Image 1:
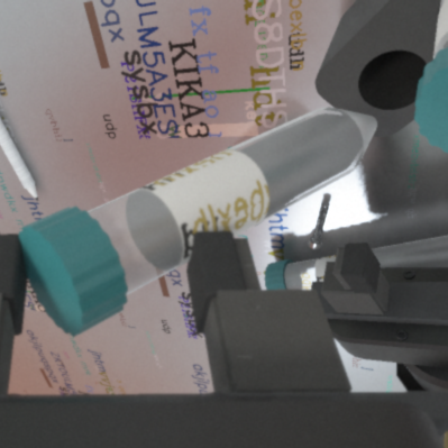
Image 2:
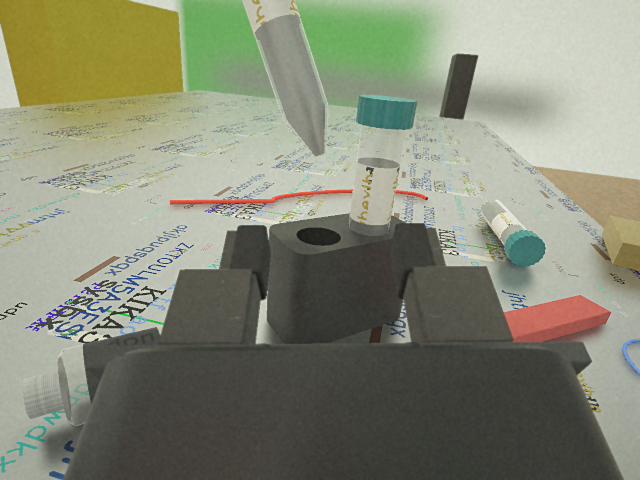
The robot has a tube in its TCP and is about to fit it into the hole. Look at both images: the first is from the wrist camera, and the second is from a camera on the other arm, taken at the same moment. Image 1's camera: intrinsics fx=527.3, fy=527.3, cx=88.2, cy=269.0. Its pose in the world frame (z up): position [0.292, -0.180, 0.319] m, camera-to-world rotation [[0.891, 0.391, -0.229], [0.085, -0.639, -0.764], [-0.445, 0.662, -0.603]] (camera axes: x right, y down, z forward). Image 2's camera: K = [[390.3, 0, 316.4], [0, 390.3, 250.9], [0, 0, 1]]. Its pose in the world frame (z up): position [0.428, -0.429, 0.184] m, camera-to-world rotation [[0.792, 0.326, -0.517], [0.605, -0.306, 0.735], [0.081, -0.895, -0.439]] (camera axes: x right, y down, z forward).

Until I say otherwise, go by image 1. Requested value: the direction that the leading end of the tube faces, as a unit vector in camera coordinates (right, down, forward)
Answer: [0.82, -0.41, 0.40]
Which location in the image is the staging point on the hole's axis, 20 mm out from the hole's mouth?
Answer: (387, 106)
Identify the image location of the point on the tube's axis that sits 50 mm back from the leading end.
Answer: (264, 175)
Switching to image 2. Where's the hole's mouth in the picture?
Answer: (318, 236)
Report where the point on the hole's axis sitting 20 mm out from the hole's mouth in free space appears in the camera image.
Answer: (321, 199)
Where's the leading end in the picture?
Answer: (320, 156)
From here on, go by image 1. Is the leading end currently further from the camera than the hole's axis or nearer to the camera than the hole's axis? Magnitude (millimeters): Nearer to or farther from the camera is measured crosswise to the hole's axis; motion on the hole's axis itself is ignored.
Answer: Nearer, 3.8 mm
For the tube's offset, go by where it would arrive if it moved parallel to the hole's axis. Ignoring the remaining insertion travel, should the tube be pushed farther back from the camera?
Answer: Yes.
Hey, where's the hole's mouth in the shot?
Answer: (392, 81)
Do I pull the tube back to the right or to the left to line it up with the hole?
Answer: right
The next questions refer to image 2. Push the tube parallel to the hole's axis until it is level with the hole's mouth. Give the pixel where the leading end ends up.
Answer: (313, 231)
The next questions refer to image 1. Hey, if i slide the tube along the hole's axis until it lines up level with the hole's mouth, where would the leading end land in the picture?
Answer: (382, 70)
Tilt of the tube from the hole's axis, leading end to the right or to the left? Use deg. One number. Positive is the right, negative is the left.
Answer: 28
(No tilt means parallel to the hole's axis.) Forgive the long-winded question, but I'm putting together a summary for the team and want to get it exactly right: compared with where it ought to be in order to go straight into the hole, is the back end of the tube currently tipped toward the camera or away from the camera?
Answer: Toward
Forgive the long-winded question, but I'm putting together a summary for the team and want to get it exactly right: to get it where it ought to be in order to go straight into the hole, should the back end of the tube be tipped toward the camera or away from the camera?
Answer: Away
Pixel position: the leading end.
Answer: (368, 124)
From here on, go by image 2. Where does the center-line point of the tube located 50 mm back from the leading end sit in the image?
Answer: (285, 52)
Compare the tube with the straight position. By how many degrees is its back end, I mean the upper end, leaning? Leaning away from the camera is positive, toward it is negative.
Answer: +16°
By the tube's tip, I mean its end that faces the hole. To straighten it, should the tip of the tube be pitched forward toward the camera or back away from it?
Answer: The tip should be pitched back away from the camera.
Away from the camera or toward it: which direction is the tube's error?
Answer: Away from the camera.
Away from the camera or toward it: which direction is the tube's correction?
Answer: Toward the camera.
